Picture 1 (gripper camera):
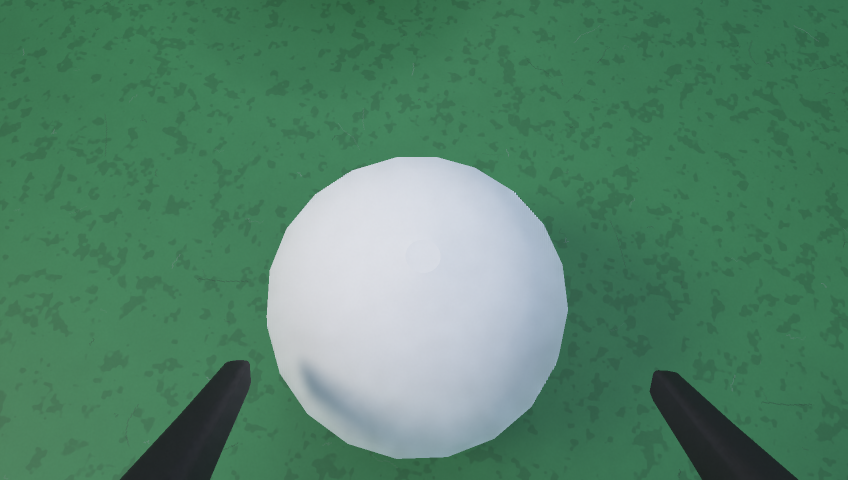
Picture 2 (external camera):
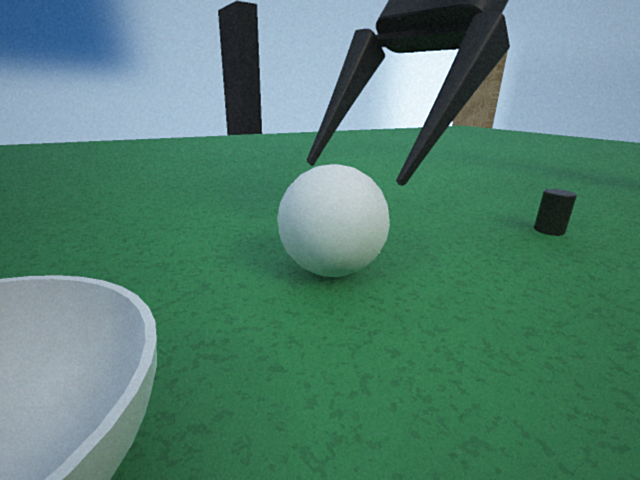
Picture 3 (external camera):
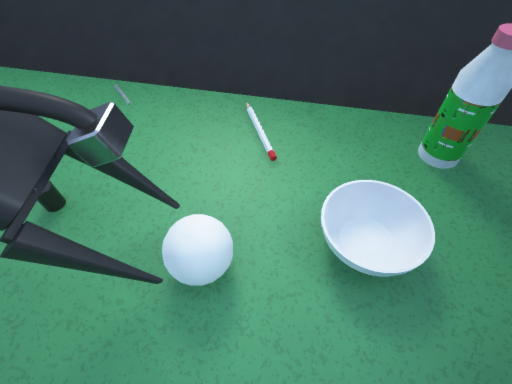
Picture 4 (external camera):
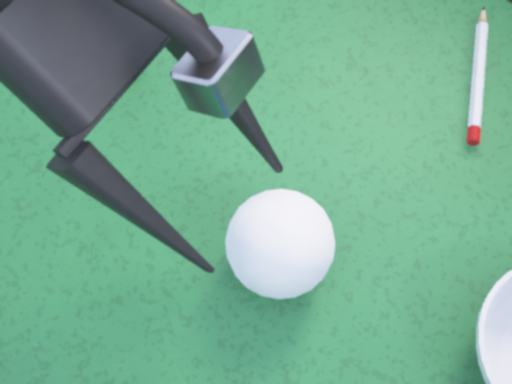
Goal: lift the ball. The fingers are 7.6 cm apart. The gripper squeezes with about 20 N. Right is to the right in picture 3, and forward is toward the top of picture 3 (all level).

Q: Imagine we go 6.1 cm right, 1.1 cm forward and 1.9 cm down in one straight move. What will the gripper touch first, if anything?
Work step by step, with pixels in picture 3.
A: Path of the gripper's tip: [170, 241] to [236, 240]
Height above the table: 6.4 cm to 4.5 cm
Nothing is in the way.
Answer: Nothing
